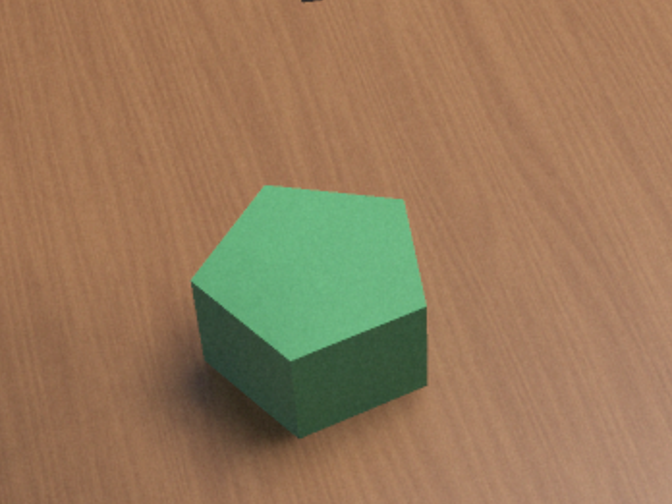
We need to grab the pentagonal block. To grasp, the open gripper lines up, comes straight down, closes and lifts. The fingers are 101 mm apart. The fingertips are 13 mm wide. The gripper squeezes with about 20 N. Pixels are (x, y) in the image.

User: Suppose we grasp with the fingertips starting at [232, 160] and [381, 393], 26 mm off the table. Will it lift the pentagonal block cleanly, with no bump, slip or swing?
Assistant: Yes.
